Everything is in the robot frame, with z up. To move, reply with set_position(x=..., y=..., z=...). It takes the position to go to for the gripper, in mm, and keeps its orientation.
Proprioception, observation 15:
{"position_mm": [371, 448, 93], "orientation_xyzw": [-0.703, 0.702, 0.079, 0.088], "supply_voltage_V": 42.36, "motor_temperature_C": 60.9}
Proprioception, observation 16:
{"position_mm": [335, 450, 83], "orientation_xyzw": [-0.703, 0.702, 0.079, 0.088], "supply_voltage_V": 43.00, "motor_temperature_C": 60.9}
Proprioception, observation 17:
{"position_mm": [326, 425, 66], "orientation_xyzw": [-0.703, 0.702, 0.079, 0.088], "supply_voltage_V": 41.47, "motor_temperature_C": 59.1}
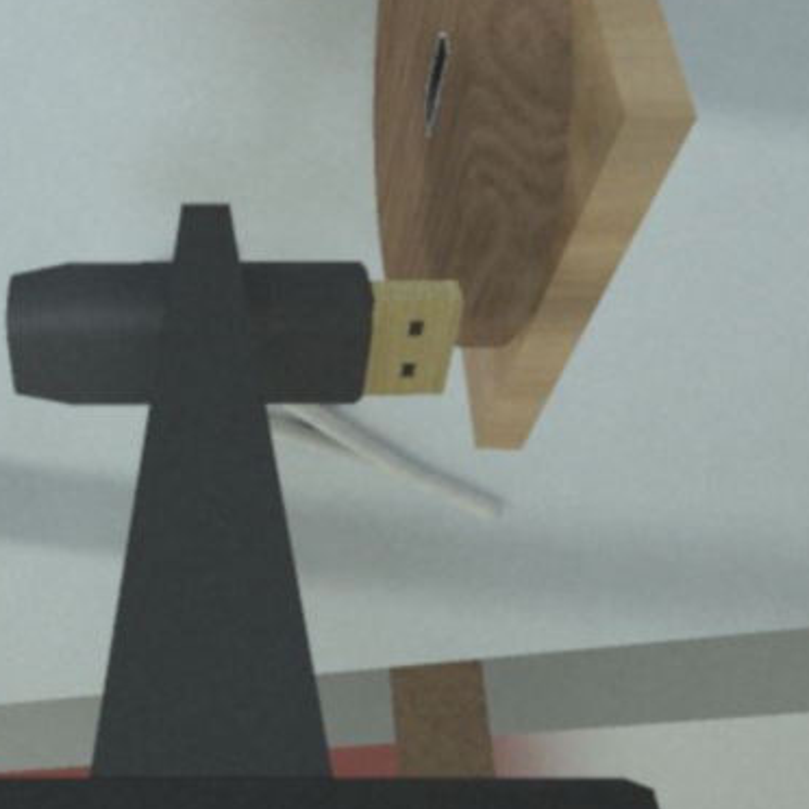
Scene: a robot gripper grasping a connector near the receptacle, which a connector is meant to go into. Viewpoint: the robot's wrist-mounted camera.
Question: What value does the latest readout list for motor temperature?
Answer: 59.1 C

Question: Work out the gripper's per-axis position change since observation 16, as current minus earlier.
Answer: [-9, -25, -17]

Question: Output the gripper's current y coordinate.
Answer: 425
